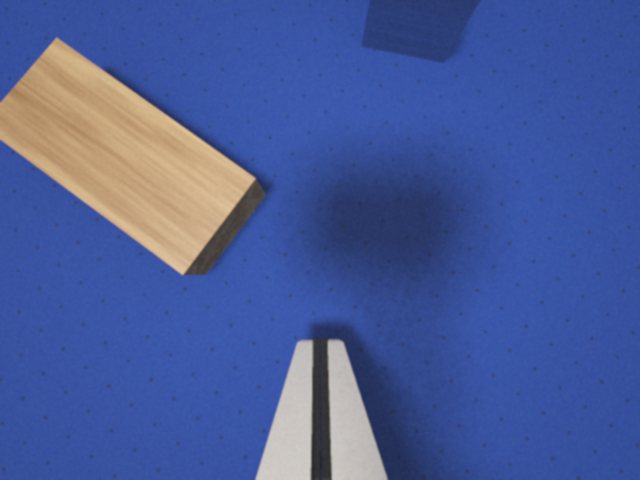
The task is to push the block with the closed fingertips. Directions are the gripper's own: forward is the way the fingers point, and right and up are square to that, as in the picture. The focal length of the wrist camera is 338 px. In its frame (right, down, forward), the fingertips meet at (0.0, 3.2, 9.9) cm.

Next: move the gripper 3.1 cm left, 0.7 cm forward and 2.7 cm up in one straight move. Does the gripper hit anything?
No

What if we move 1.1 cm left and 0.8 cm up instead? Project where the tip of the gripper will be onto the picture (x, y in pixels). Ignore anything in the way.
(279, 332)

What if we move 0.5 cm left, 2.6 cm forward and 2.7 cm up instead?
(302, 221)

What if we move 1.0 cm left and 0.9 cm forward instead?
(287, 325)

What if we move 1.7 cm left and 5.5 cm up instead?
(234, 175)
